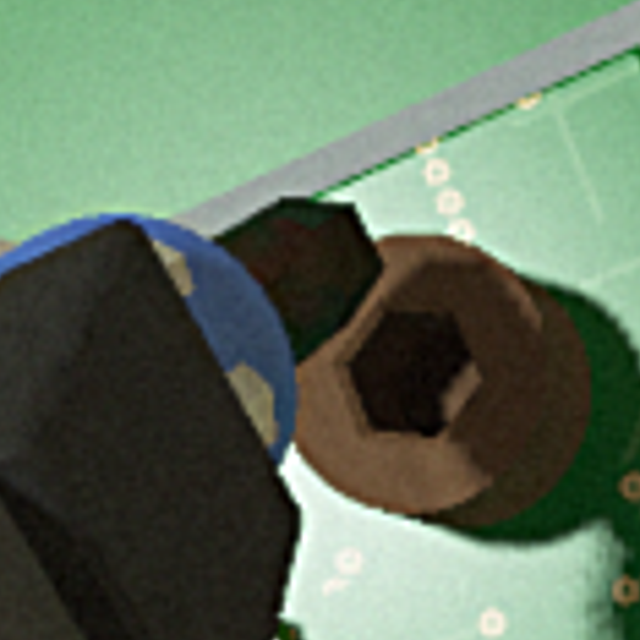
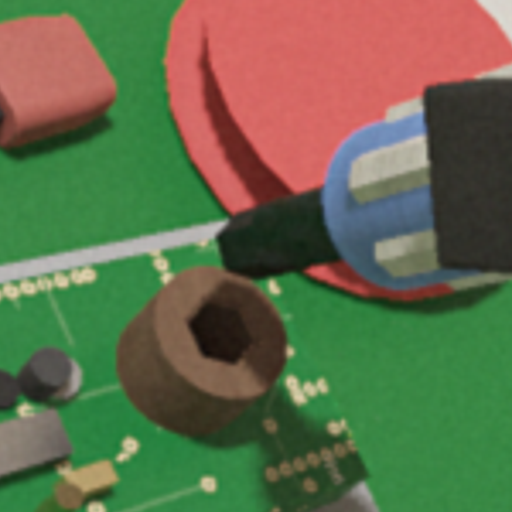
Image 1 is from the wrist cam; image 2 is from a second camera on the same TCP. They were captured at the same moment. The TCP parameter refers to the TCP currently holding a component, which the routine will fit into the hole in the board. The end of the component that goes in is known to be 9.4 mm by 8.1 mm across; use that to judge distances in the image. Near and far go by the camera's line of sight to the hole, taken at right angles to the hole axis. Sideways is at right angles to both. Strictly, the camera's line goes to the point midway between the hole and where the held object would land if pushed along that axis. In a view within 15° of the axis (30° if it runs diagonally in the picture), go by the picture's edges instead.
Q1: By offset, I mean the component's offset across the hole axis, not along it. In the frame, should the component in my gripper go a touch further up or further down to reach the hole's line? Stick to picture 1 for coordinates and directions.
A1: down

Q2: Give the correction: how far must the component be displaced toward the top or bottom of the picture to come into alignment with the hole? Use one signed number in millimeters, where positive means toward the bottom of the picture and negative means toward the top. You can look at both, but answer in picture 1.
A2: +4.1 mm

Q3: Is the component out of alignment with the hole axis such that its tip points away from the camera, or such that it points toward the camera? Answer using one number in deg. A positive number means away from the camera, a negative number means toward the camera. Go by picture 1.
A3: 11

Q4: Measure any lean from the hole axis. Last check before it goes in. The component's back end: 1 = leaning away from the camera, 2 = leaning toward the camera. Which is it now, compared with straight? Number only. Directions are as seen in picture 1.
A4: 2

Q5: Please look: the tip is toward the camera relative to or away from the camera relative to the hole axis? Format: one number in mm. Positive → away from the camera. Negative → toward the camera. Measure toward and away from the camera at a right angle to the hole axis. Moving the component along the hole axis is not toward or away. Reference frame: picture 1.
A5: 4.8

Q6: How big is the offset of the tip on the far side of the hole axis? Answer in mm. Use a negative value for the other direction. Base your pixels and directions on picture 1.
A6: 4.8

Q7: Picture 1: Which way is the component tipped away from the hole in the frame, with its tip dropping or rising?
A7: rising
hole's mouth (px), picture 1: (409, 371)
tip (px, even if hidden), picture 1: (319, 259)
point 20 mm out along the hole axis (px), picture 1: (314, 328)
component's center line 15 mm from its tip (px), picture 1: (246, 307)
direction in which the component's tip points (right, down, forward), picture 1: [0.21, -0.23, 0.95]
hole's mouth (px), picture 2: (223, 331)
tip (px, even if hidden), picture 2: (244, 246)
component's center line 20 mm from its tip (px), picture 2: (326, 224)
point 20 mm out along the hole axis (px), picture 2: (297, 259)
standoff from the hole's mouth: 11.9 mm
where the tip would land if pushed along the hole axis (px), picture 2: (202, 289)
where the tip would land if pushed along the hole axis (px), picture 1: (376, 288)

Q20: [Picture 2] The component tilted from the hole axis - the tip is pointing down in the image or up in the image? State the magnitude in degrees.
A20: 15° up
